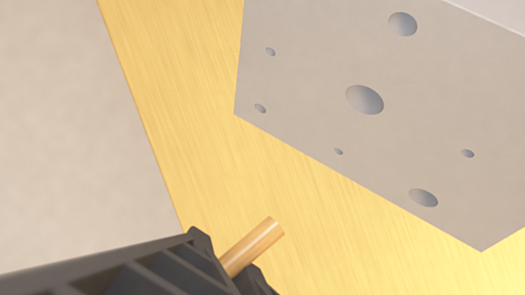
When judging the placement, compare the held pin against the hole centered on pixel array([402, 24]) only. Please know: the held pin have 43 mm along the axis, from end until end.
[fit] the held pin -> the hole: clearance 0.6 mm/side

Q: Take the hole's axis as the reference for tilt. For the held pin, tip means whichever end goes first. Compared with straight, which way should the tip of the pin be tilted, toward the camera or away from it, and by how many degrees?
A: Away from the camera, 10°

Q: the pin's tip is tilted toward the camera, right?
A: yes

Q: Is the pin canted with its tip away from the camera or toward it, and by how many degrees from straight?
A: Tip toward the camera, 10°

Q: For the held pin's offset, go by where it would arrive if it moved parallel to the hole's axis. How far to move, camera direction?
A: 14.5 mm toward the camera.

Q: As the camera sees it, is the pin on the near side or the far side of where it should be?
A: the far side

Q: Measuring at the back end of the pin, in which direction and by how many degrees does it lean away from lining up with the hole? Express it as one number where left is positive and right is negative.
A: +16°
